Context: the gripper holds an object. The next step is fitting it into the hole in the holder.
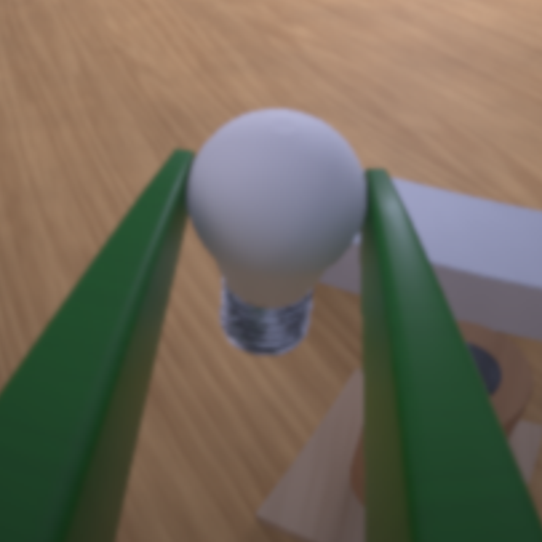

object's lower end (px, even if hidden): [263, 325]
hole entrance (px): [458, 371]
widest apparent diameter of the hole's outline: 89 px
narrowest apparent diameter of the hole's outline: 64 px
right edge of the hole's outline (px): [502, 375]
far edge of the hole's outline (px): [460, 340]
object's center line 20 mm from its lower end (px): [270, 259]
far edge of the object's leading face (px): [274, 297]
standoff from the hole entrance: 5.2 mm
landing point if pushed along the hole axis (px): [262, 341]
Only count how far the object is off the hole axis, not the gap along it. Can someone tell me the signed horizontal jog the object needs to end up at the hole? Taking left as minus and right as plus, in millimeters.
+39.0 mm
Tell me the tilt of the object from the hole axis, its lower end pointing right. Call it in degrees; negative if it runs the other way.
-2
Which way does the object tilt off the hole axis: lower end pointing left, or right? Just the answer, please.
left
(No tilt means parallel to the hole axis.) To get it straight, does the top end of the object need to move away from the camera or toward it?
Away
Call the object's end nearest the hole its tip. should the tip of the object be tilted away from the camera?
no
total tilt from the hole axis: 6 degrees
